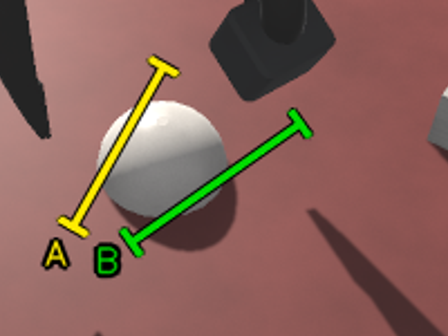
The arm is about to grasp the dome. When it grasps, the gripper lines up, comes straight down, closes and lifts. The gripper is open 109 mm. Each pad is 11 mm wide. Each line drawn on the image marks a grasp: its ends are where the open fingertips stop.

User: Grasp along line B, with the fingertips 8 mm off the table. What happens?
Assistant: A finger catches its edge, and pushes it aside.
